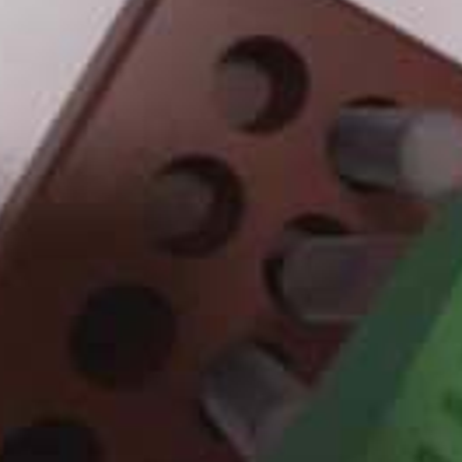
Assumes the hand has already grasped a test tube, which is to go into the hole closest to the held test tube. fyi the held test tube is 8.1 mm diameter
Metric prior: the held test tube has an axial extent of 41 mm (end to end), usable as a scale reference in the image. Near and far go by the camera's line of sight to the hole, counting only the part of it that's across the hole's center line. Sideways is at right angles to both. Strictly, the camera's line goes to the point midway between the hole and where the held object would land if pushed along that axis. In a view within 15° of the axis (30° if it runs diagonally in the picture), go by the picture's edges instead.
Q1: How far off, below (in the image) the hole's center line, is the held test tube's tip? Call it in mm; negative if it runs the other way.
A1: +1.3

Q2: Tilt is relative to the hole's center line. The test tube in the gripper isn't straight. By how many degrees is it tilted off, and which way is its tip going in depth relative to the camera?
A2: 15°, tip toward the camera

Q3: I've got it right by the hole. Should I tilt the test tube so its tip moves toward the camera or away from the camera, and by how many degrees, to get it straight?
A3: Tip away from the camera, 15°

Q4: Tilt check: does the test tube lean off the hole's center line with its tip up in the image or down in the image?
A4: down

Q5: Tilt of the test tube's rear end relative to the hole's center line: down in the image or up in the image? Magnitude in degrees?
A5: up, 14°

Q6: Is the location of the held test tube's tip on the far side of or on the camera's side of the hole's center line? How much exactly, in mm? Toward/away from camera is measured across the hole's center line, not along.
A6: camera's side, 0.1 mm

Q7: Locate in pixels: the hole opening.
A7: [311, 264]

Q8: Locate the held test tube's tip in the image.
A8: [311, 278]

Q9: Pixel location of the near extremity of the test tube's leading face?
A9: [285, 262]

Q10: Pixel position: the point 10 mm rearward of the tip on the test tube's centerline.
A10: [367, 278]

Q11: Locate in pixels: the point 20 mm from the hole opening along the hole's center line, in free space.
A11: [364, 290]

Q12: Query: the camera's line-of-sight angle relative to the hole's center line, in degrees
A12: 16°

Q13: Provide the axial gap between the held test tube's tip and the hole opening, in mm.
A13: 2.9 mm

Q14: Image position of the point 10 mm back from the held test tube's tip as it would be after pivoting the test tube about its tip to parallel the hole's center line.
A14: [336, 292]

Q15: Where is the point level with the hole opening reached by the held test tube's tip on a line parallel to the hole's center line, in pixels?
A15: [304, 275]
